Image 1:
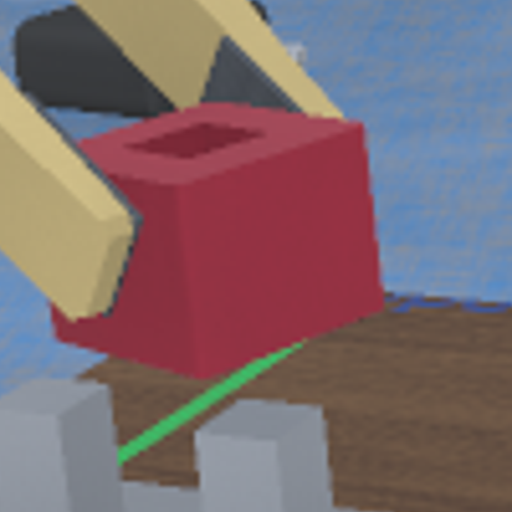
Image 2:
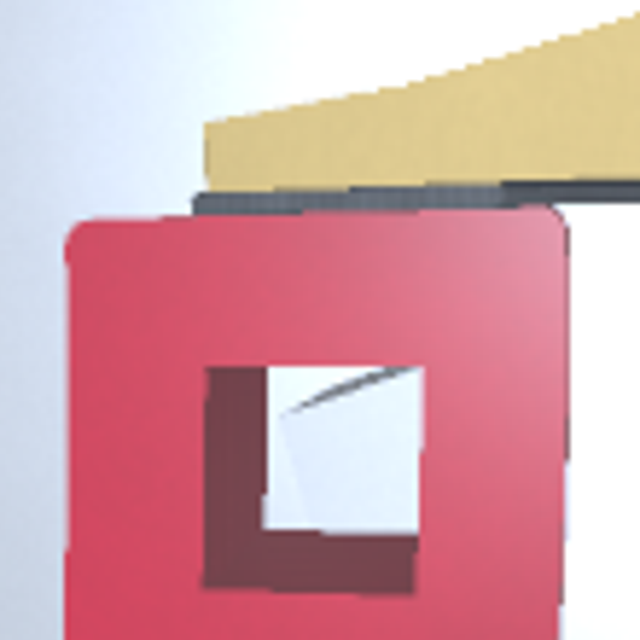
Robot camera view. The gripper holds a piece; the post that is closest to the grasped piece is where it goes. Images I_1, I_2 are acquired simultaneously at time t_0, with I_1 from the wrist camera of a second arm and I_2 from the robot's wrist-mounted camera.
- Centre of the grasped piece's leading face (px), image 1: (219,324)
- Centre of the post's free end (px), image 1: (258,419)
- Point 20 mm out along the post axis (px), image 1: (239,248)
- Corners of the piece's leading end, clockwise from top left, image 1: (49,340), (233,274), (390,308), (203,382)
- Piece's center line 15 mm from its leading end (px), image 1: (202,193)
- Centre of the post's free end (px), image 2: (371,469)
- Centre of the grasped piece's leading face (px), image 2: (357,435)
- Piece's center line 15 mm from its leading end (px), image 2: (326,466)
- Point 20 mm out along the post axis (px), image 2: (327,511)
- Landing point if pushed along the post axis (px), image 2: (381,416)
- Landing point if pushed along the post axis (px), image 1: (231,428)
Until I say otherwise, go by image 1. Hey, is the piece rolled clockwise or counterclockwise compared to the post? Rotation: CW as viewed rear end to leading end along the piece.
Clockwise
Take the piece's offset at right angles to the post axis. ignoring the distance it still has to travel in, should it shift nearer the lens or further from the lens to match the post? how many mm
further from the lens, 1.7 mm
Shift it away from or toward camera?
Away
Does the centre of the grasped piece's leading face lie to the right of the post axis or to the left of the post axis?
Left
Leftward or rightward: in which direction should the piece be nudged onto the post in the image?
Rightward
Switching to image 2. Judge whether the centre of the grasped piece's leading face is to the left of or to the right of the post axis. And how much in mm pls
0.5 mm right
